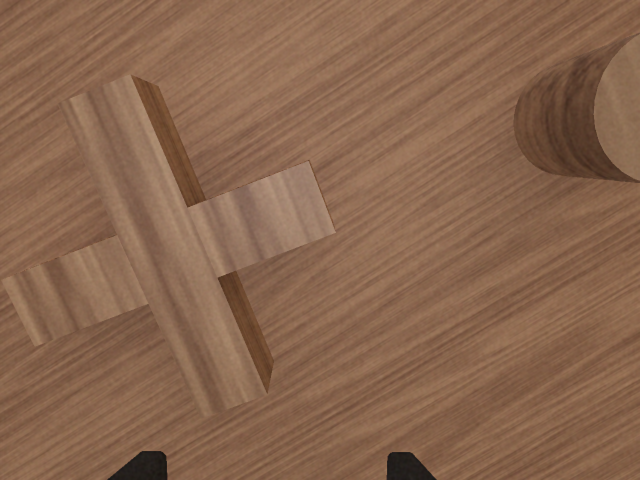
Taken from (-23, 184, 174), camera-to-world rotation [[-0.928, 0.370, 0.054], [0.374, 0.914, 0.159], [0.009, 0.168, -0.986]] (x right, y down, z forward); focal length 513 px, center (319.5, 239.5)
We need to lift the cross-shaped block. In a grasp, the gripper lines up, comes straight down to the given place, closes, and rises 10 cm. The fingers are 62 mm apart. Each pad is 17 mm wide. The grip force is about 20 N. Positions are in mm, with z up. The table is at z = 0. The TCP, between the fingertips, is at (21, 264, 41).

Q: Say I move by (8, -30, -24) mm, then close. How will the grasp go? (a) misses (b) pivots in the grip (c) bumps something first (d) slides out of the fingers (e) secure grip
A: e

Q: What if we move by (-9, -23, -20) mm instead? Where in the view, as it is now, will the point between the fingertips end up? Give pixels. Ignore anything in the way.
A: (281, 364)

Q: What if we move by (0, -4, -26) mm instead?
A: (278, 418)

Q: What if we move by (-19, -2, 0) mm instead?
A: (336, 447)

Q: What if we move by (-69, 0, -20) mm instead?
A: (484, 361)
